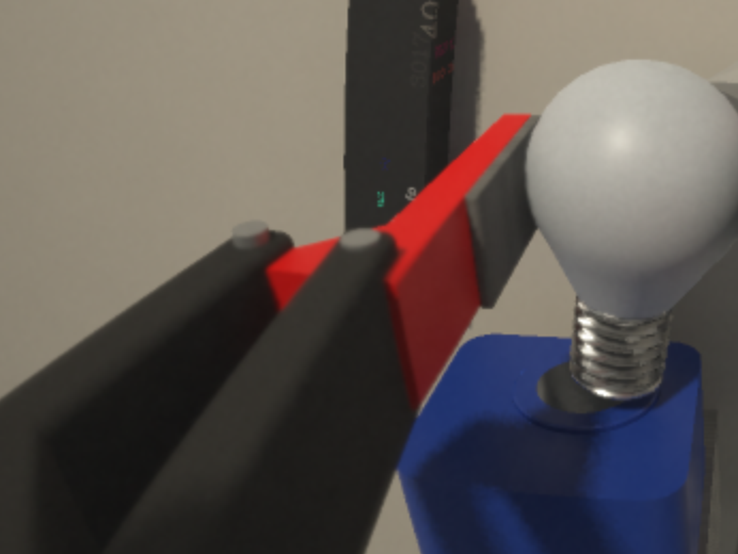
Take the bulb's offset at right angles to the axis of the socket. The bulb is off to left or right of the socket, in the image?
Right

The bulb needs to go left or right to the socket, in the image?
Left

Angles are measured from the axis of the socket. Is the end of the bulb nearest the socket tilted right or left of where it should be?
left

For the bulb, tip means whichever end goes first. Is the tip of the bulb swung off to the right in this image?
No.

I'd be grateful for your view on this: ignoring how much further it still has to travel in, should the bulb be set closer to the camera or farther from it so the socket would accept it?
farther

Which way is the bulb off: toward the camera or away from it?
Toward the camera, 4.2 mm.

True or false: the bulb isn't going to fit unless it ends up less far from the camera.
False

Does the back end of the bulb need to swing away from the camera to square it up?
Yes

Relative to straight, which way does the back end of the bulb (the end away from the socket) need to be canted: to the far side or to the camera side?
Far side
